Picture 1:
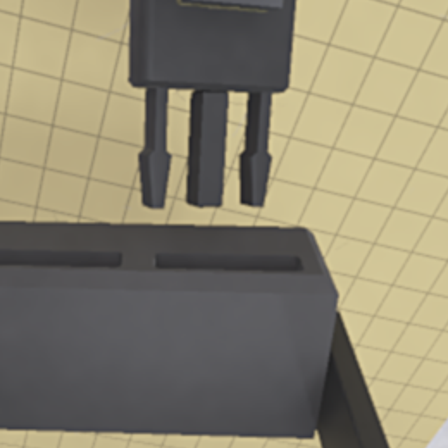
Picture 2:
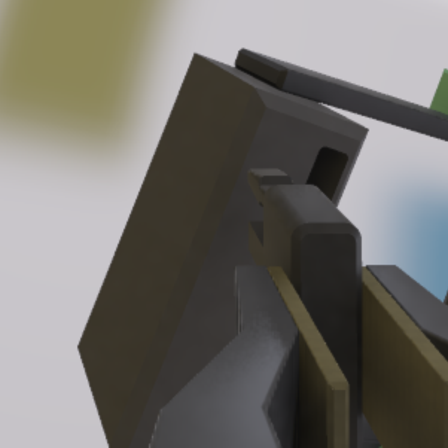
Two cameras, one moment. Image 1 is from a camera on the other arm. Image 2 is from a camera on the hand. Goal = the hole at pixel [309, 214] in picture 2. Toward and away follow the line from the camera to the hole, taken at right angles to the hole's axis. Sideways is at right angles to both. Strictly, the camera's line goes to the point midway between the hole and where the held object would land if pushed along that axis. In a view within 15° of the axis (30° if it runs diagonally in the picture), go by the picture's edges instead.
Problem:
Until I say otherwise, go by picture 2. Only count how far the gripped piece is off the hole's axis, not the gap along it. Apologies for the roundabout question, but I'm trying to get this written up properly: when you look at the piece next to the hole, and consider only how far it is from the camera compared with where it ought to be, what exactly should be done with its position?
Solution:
Move it farther from the camera
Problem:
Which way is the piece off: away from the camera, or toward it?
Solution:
toward
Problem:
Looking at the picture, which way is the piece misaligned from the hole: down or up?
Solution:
Down
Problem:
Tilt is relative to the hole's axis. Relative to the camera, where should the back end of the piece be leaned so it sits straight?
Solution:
Away from the camera
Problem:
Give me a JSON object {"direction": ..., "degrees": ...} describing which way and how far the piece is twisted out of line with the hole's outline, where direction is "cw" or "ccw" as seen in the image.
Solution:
{"direction": "ccw", "degrees": 22}
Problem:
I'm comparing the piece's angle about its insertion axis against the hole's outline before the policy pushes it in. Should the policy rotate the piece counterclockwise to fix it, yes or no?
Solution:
No.
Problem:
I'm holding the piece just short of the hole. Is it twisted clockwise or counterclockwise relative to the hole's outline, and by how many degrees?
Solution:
Counterclockwise, 22 degrees.
